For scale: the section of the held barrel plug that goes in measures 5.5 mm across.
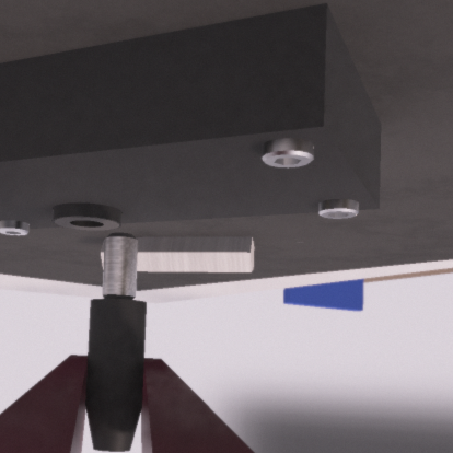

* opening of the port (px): [86, 223]
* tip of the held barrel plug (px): [121, 234]
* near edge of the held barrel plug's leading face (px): [122, 232]
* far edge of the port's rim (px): [87, 227]
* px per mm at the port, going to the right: 5.6
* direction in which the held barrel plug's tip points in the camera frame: [0.04, -1.00, 0.07]
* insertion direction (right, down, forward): [0.04, -1.00, 0.07]
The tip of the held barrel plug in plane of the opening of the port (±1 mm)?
no
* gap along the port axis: 4 mm
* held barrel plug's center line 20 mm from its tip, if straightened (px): [116, 356]
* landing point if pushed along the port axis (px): [122, 213]
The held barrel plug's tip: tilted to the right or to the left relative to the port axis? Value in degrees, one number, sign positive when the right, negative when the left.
0
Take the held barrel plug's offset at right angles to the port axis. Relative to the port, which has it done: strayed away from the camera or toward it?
toward
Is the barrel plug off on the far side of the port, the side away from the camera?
No
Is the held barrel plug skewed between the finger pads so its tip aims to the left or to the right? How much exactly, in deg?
0 deg
